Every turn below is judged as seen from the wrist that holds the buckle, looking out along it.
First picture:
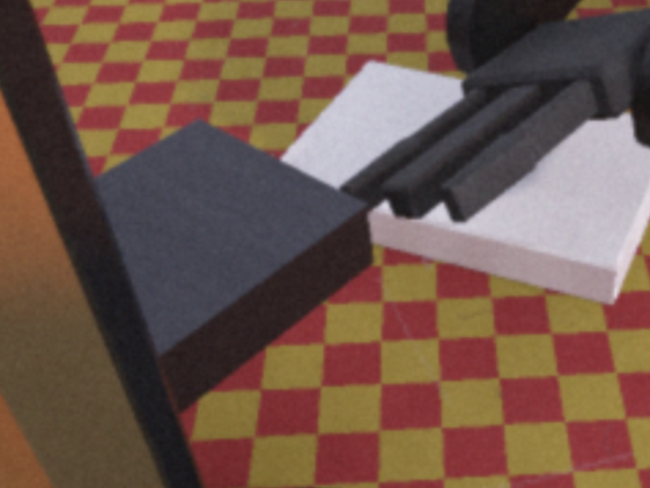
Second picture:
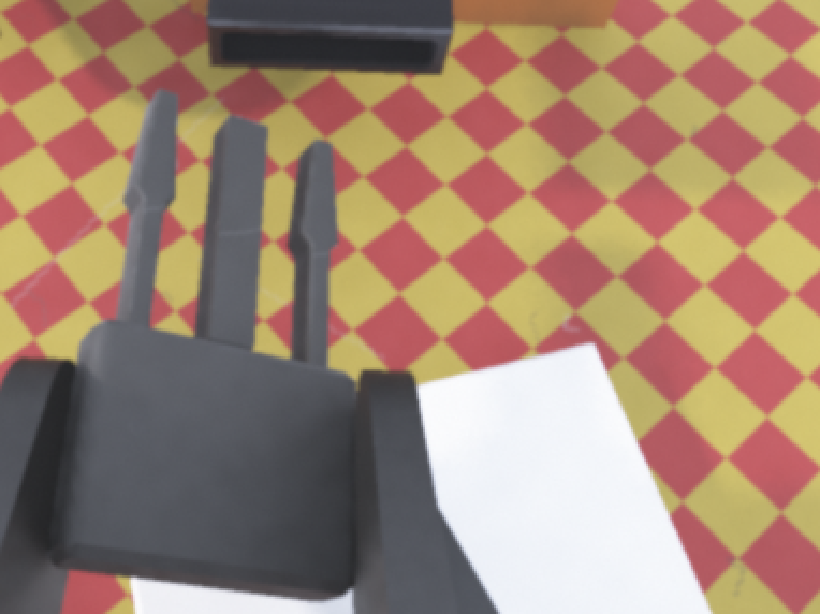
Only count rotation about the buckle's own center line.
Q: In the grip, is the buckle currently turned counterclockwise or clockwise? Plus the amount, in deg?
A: 25° clockwise
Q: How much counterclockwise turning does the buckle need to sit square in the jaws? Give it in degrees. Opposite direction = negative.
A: 25
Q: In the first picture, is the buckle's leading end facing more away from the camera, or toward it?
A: toward
